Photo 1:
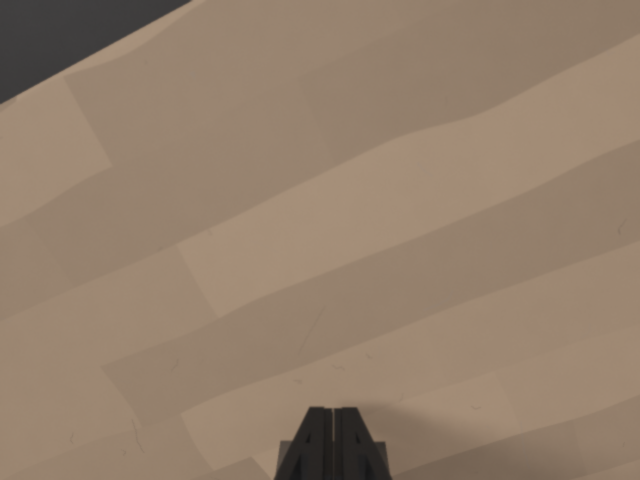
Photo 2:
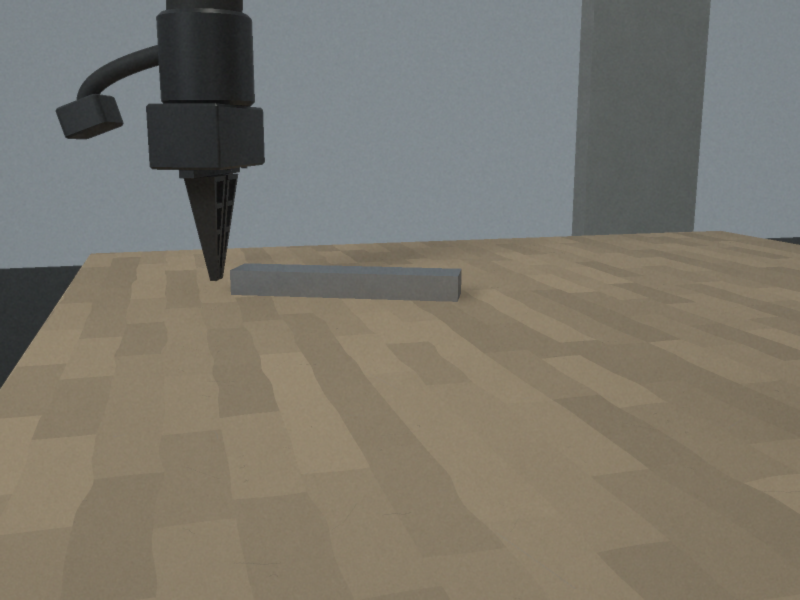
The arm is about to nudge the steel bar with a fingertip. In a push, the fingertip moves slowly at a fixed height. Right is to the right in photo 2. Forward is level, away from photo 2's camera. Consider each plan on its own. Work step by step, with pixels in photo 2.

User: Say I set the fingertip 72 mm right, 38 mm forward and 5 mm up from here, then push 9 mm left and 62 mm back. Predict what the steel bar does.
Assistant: Center of mass: [346, 281]
Path: [315, 264] to [294, 278]
Looking along the push, its line passes 36 mm right of the center of mass.
Pushing on the right turns it counterclockwise.
Answer: It slides, and turns counterclockwise by about 25° (seen from above).

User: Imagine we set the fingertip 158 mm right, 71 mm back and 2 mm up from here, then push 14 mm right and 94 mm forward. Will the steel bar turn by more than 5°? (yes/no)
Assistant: Center of mass: [346, 281]
Path: [427, 295] to [441, 271]
Looking along the push, its line passes 66 mm right of the center of mass.
Pushing on the right turns it counterclockwise.
Answer: yes

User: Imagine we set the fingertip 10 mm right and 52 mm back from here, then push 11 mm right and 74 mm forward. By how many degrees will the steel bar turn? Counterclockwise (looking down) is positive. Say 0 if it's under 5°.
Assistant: Center of mass: [346, 281]
Path: [214, 293] to [249, 274]
Looking along the push, its line passes 83 mm left of the center of mass.
Pushing on the left turns it clockwise.
Answer: -24

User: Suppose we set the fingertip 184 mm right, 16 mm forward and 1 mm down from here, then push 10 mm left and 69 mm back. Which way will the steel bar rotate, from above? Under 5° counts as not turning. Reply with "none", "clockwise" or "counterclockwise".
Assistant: Center of mass: [346, 281]
Path: [457, 277] to [449, 294]
Looking along the push, its line passes 79 mm left of the center of mass.
Pushing on the left turns it clockwise.
Answer: clockwise

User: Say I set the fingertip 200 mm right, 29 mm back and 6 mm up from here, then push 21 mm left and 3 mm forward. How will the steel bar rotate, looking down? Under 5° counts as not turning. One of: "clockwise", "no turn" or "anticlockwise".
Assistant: Center of mass: [346, 281]
Path: [483, 278] to [454, 277]
Looking along the push, its line passes 1 mm right of the center of mass.
That leaves almost no lever to turn it.
Answer: no turn

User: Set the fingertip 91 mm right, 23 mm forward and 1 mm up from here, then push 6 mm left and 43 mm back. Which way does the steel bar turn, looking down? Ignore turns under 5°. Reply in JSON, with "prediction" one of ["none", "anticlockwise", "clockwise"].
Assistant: Center of mass: [346, 281]
Path: [338, 272] to [325, 282]
Looking along the push, its line passes 15 mm right of the center of mass.
Pushing on the right turns it counterclockwise.
Answer: {"prediction": "anticlockwise"}
